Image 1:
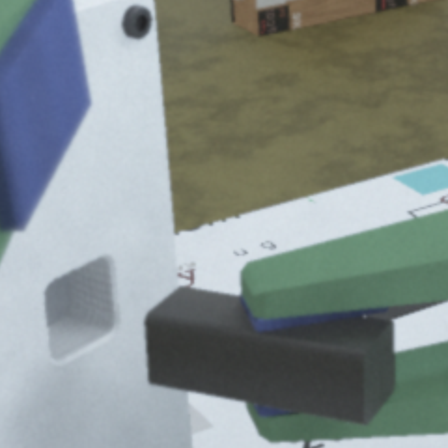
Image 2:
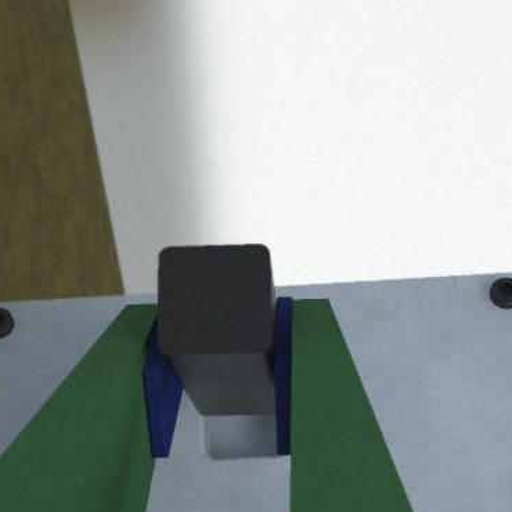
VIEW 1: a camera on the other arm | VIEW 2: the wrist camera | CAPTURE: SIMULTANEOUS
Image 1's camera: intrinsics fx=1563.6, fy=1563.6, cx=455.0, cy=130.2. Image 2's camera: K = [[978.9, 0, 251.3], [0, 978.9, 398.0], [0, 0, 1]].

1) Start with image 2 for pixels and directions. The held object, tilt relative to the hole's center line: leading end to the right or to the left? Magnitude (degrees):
2° right
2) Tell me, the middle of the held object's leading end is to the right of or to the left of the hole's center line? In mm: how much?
0.3 mm left
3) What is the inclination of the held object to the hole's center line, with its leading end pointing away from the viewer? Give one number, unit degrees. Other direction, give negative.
+15
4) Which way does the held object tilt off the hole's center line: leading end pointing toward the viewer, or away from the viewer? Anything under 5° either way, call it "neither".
Away
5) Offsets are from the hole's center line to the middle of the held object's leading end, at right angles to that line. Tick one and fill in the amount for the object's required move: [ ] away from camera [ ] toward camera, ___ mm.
Away from camera, 1.6 mm
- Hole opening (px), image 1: (83,309)
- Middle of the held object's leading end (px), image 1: (166,334)
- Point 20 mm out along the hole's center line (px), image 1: (157,336)
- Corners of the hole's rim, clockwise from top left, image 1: (44,287), (111,254), (119,330), (54,366)
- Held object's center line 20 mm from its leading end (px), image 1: (263,351)
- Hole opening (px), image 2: (247,415)
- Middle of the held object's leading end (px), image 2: (239,373)
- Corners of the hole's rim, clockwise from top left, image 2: (203,379), (288,374), (293,453), (204,458)
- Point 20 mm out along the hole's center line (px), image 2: (239,366)
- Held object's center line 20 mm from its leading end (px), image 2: (229,343)
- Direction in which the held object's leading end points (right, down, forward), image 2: [0.06, 0.20, 0.98]
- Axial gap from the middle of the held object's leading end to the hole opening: 20.5 mm
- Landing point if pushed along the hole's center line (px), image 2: (246,423)
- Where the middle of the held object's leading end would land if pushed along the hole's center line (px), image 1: (89,306)
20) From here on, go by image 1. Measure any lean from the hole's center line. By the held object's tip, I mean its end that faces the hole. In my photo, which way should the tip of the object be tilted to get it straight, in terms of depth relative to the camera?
Away from the camera
